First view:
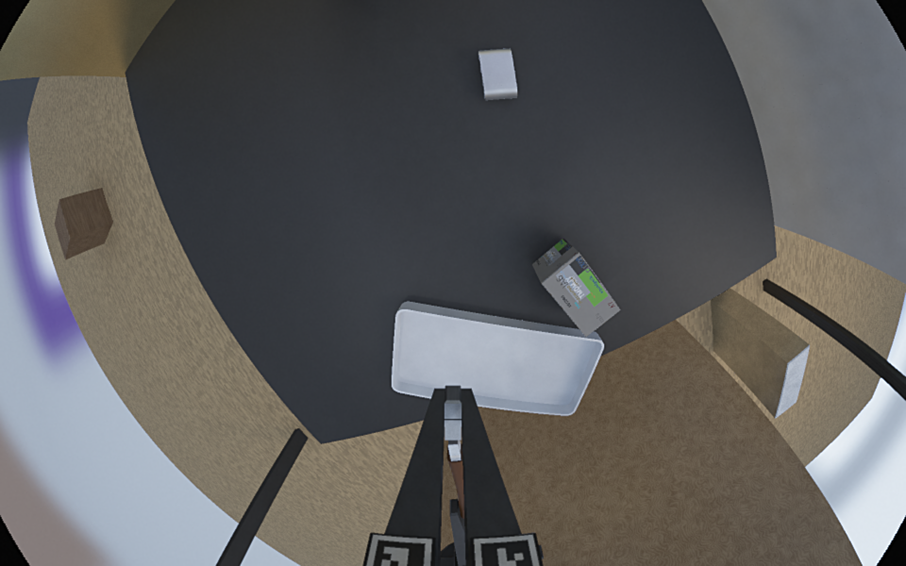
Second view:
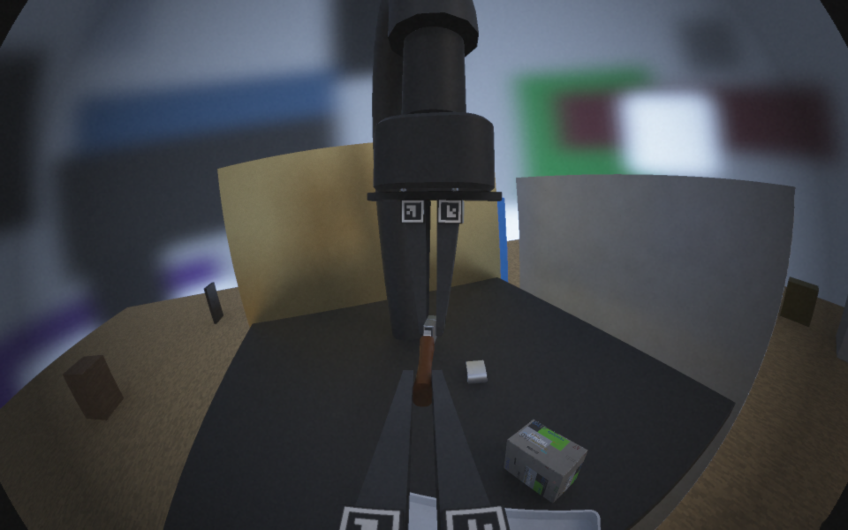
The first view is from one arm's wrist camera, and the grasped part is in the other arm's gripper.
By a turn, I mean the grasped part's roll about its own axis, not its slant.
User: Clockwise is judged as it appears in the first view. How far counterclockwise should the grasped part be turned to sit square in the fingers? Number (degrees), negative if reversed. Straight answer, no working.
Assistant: 0
